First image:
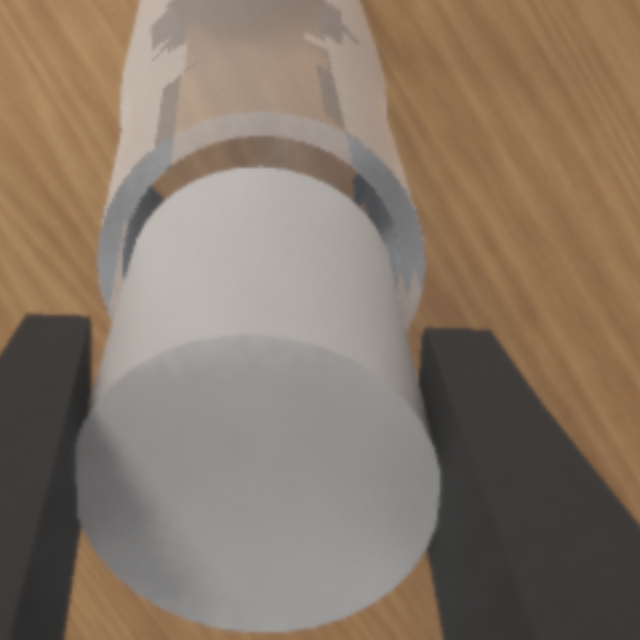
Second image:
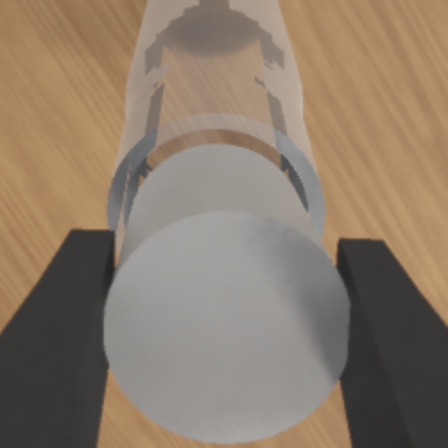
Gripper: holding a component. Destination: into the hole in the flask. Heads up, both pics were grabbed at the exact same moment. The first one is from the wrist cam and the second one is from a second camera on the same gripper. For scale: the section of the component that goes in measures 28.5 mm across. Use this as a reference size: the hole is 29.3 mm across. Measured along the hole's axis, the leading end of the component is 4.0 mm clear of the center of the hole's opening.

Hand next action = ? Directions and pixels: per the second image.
Tilt the component's back end 2° left and 6° away from the camera, pivoting on its leading end. Then push it straight in.
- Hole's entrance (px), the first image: [260, 265]
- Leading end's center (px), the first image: [260, 283]
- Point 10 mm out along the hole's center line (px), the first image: [262, 313]
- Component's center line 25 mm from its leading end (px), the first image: [255, 452]
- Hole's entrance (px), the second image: [215, 215]
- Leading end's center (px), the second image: [216, 228]
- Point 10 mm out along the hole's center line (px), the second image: [215, 248]
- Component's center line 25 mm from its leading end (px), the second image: [225, 310]
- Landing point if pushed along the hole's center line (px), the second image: [216, 215]
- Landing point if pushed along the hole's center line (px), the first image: [259, 265]
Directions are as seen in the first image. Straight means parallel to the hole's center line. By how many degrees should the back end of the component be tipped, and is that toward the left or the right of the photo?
2°, toward the right.
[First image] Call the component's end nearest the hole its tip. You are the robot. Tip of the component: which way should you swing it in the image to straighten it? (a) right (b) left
b
